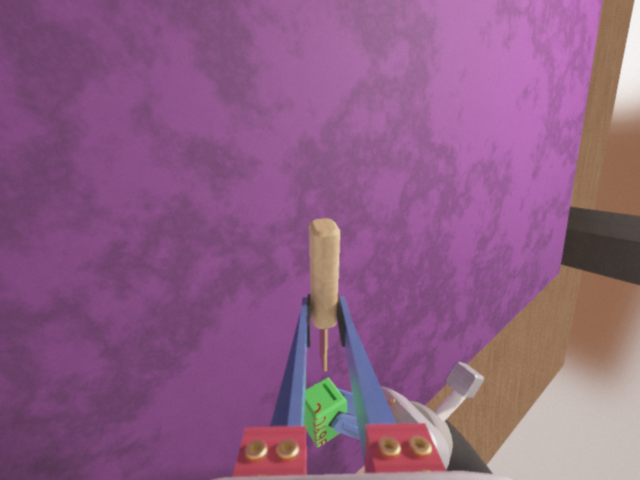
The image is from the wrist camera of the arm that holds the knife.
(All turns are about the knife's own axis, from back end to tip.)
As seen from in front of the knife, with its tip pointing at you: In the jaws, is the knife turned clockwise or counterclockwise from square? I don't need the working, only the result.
clockwise
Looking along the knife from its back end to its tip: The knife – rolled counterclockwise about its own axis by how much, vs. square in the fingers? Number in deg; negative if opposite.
12
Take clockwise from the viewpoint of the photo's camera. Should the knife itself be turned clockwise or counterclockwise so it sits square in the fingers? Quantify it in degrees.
12° clockwise
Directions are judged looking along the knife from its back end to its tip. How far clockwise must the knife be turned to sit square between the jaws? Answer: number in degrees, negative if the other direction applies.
12
